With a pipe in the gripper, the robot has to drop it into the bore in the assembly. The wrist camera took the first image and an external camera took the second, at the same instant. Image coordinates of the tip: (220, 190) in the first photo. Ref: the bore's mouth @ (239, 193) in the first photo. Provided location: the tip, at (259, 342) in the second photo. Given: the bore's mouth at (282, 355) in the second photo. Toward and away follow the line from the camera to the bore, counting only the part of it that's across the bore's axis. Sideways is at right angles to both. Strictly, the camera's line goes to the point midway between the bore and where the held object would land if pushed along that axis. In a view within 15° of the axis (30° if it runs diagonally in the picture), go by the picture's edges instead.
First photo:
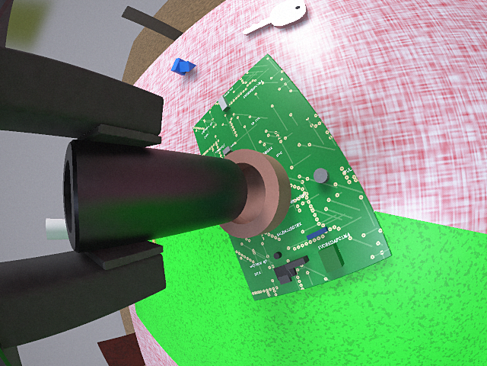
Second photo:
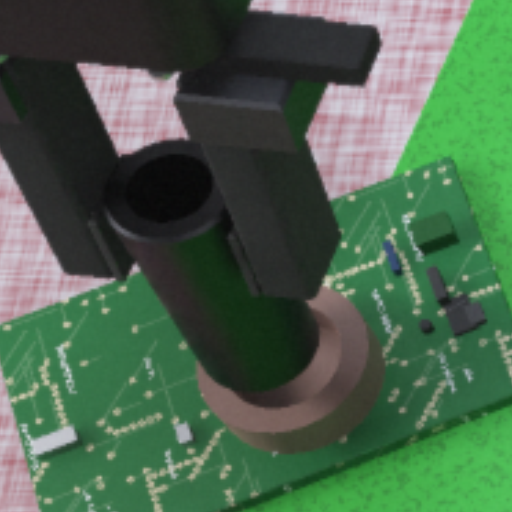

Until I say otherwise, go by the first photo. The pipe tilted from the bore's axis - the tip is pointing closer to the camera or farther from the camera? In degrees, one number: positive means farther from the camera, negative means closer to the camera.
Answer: 5
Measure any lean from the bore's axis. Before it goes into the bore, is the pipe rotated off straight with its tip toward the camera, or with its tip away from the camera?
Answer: It's rotated with its tip away from the camera.
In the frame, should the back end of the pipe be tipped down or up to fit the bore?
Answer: up
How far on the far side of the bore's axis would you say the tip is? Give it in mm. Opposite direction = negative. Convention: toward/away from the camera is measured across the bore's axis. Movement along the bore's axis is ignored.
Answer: 2.2
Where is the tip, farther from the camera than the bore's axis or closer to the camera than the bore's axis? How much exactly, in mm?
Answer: 2.2 mm farther
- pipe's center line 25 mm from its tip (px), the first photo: (175, 192)
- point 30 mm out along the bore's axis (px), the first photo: (188, 191)
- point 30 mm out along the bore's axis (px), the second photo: (234, 297)
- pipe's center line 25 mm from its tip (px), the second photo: (226, 285)
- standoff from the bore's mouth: 11.0 mm
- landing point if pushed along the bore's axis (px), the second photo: (276, 363)
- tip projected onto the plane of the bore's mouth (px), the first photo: (236, 191)
